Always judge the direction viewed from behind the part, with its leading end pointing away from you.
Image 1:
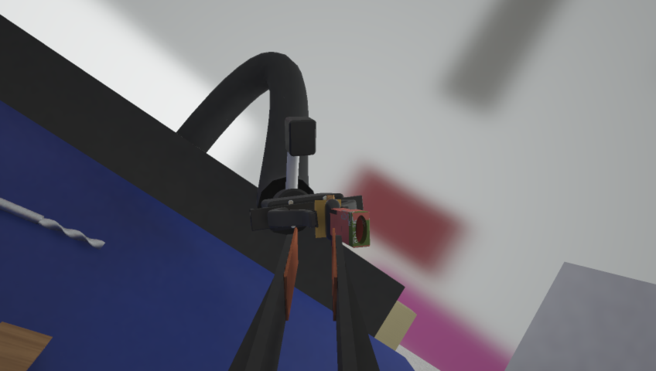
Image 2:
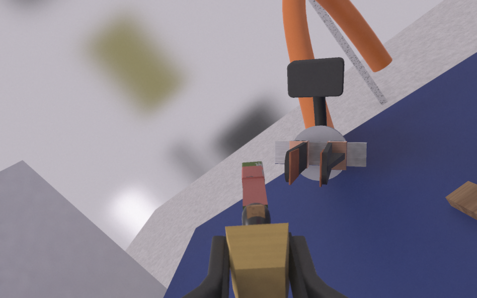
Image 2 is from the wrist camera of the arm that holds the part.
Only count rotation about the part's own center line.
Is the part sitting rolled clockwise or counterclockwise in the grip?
counterclockwise
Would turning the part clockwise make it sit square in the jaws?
yes
